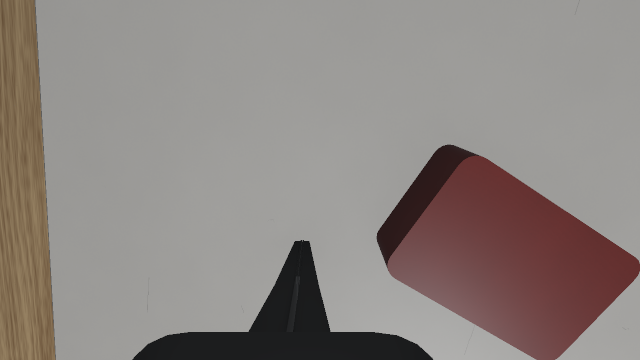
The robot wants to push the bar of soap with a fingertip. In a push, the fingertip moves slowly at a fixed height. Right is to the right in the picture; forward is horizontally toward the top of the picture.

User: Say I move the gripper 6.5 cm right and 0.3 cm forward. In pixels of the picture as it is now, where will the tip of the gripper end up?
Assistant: (436, 247)

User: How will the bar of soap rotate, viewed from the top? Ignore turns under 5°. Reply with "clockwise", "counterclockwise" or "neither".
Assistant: neither

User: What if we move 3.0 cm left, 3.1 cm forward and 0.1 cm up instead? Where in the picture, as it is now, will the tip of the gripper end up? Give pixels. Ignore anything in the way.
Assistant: (236, 194)

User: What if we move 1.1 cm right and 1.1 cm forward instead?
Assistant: (325, 232)
